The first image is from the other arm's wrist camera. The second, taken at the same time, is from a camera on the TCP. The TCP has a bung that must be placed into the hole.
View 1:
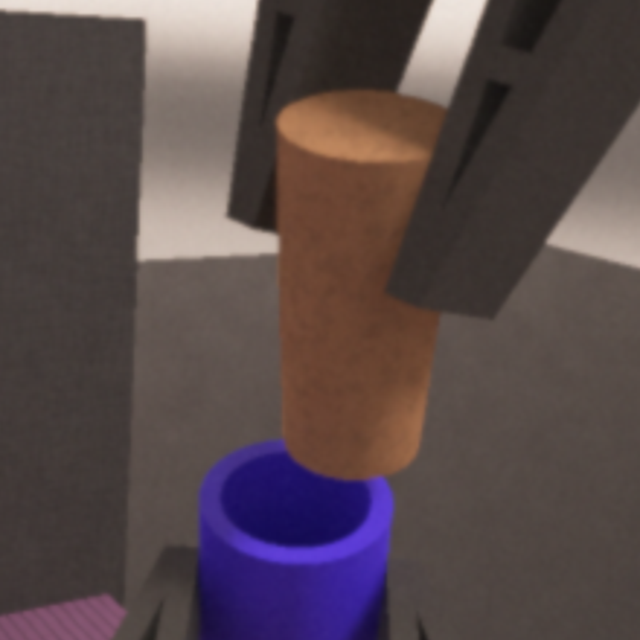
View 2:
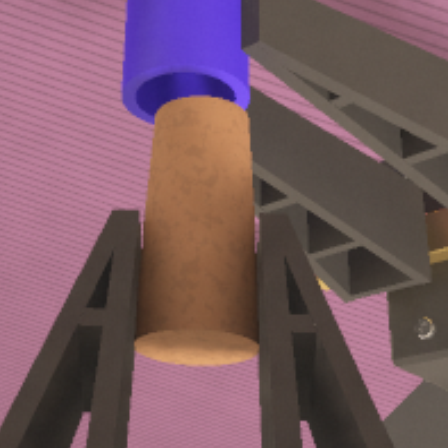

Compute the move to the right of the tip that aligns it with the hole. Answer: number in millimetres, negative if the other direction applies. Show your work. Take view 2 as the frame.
Tip at (201, 119), hole at (185, 98)
Gap along the axis ≈ 7.4 mm
Pushed straight in, it lands at (202, 82)
Its miss has a component of 16.4 px to the right
Scale that way ≈ 5.76 px/mm
Offset = 16.4 / 5.76 = 2.8 mm
Answer: -2.8
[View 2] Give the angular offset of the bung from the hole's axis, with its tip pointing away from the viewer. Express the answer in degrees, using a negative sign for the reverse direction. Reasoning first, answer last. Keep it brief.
Tip at (201, 119)
30 mm back along its center line: (197, 293)
If it were straight, that would be at (200, 292)
The difference has a component of 0.1 px away from the viewer
At about 2.22 px/mm, that's 0.1 / 2.22 = 0.0 mm
Its back end leans asin(0.0 / 30) = 0° that way
Answer: 0
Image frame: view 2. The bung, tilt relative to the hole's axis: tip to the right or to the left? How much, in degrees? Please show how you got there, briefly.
Tip at (201, 119)
30 mm back along its center line: (197, 293)
If it were straight, that would be at (200, 292)
The difference has a component of 2.9 px to the left
At about 6.64 px/mm, that's 2.9 / 6.64 = 0.4 mm
Its back end leans asin(0.4 / 30) = 1° that way, so its tip points to the right
Answer: 1° right
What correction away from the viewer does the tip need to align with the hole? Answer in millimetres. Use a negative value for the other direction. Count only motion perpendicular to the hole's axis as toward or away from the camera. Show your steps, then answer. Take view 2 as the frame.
View 2: tip at (201, 119), hole at (185, 98)
View 1: tip at (350, 438), hole at (295, 497)
Let g be the gap along the axis, d the offset away from view 2's camera, and s the offset to the right in view 2
s ≈ 2.8 mm
In view 2 it looks 3.5 mm out along the axis: 0.86 g + 0.5 d = 3.5
In view 1 it looks 7.2 mm out along the axis: 0.77 g - 0.47 d - 0.43 s = 7.2
Solving: g = 7.4 mm, d = -5.7 mm
Answer: 5.7
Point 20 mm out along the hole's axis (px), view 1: (303, 353)
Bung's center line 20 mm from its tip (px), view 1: (360, 286)
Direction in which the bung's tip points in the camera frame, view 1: [-0.02, 0.85, 0.53]
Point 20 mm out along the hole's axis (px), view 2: (183, 202)
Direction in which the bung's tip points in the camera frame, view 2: [0.04, -0.85, 0.53]
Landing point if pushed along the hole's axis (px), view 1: (346, 487)
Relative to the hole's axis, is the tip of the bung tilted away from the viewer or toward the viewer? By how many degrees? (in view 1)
0°
